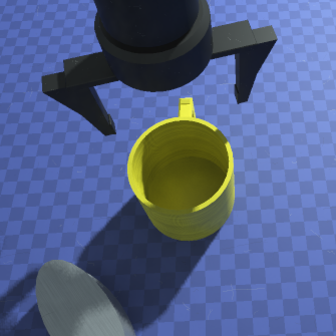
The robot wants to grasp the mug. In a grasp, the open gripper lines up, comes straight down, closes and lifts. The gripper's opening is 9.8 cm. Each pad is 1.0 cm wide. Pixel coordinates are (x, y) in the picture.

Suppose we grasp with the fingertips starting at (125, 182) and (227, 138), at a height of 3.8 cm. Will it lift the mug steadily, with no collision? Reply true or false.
true
